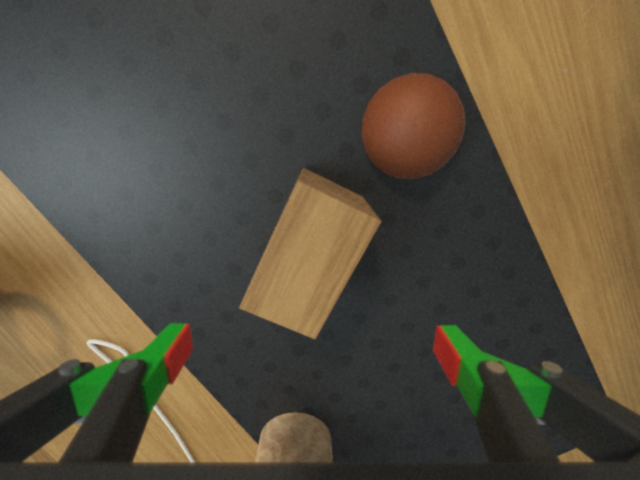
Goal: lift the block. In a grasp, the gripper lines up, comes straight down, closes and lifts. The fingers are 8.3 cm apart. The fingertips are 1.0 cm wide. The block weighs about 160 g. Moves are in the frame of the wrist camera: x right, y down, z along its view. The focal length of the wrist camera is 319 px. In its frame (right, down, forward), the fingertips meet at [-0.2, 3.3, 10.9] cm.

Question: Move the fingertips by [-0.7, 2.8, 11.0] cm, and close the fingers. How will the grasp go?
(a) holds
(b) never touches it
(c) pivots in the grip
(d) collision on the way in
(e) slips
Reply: b
